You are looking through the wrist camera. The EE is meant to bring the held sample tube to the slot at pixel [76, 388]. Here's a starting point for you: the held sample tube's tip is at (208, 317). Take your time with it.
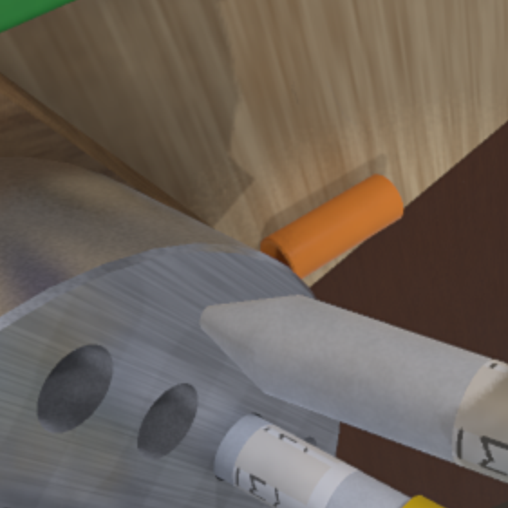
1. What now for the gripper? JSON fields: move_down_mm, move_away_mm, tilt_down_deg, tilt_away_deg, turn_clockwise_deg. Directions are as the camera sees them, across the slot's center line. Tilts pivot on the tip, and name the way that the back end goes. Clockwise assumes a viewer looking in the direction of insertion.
{"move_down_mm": 21.3, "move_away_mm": 19.7, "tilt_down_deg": 7, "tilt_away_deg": 2, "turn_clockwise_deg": 0}
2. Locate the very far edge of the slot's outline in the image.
(102, 400)
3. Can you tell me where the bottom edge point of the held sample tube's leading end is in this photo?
(202, 329)
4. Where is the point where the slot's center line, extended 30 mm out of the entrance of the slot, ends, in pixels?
(205, 460)
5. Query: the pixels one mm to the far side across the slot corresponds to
3.3
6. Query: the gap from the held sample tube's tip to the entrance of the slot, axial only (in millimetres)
28 mm
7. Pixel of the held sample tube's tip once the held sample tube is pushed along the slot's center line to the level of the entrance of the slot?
(79, 251)
